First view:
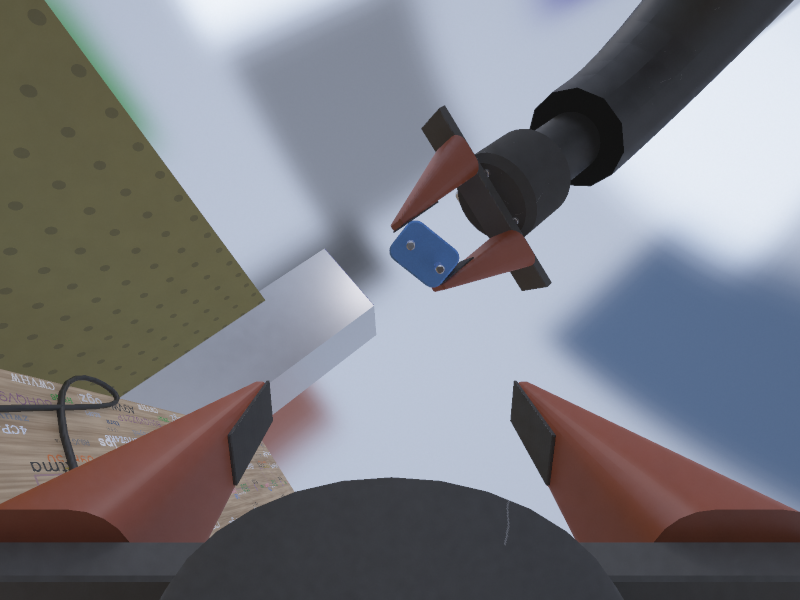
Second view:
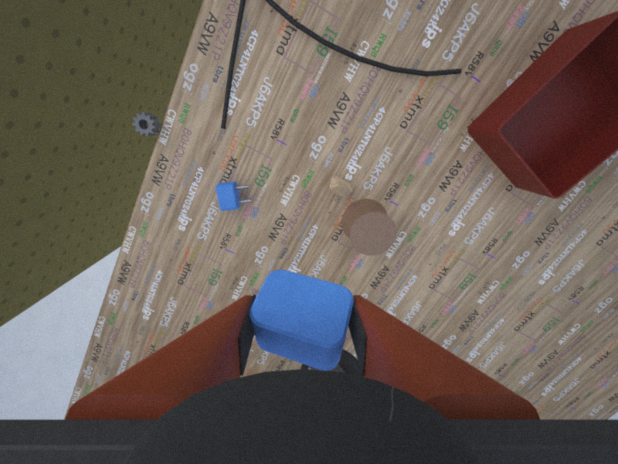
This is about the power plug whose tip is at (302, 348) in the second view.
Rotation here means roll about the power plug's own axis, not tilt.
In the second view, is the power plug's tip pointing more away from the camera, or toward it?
Away

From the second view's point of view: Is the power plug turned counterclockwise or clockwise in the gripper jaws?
Clockwise

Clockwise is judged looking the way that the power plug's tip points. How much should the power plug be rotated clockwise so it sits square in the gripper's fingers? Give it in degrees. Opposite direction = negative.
-18
